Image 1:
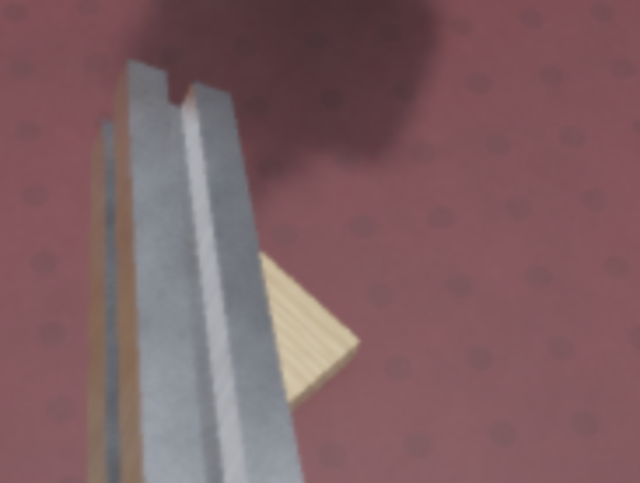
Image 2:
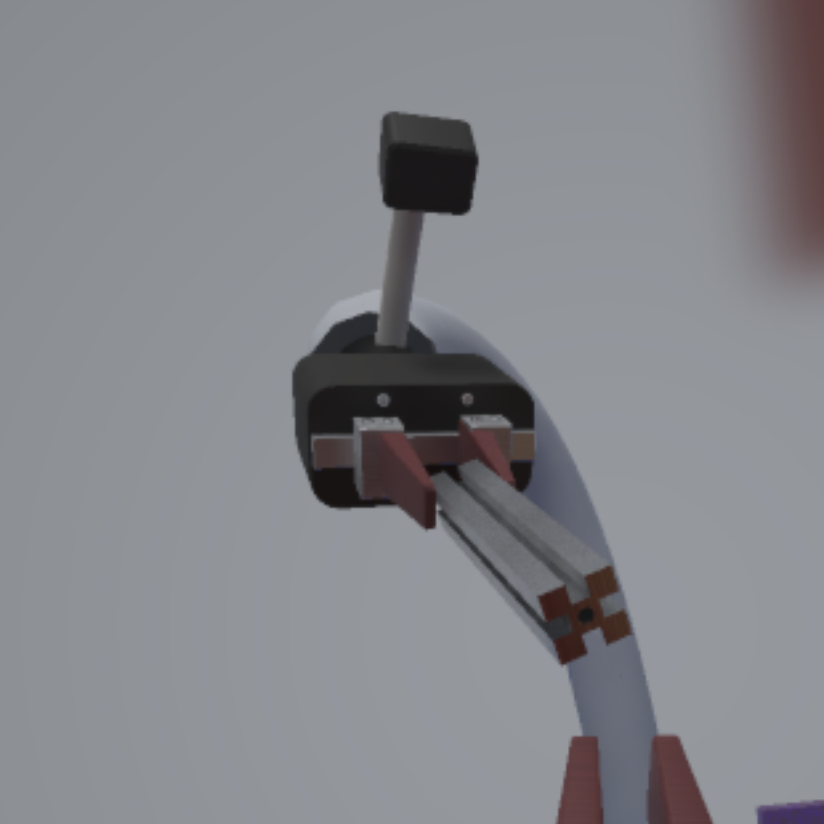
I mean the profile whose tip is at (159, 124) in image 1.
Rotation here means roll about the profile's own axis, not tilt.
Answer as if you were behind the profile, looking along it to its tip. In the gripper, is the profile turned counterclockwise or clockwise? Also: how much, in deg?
Clockwise, 19°
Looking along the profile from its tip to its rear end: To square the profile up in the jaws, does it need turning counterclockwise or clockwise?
Clockwise
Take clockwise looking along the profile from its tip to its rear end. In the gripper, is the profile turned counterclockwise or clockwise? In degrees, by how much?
Counterclockwise, 19°
